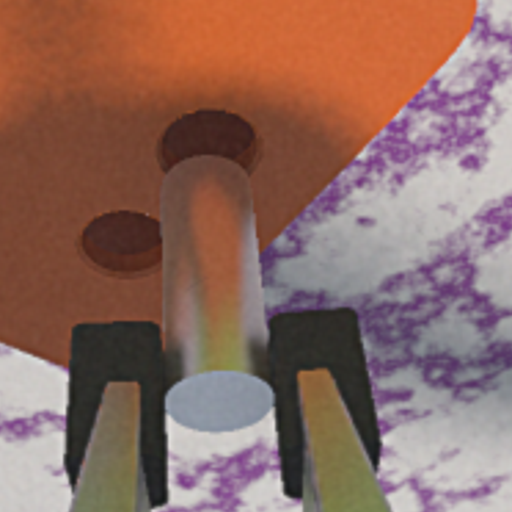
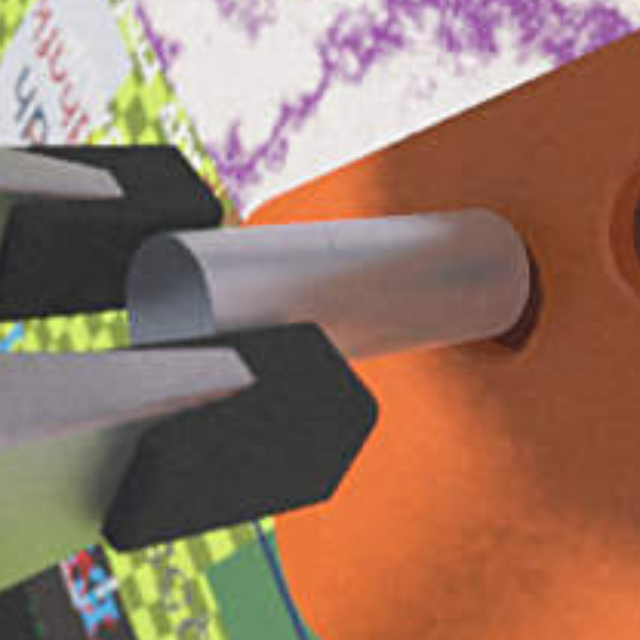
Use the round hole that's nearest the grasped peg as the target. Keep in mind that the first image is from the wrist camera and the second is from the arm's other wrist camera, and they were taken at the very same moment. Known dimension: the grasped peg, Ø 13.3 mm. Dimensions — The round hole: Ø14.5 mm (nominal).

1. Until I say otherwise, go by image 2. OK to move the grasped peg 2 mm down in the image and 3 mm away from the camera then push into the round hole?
Yes. It's already straight, so go ahead.
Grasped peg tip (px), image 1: (206, 189)
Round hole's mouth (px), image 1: (209, 151)
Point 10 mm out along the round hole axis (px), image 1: (212, 197)
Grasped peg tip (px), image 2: (480, 273)
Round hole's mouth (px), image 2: (484, 291)
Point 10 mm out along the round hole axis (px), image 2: (420, 301)
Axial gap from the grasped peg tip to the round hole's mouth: 4 mm
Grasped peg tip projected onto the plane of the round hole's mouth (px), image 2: (505, 269)
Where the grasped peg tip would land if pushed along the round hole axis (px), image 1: (204, 170)
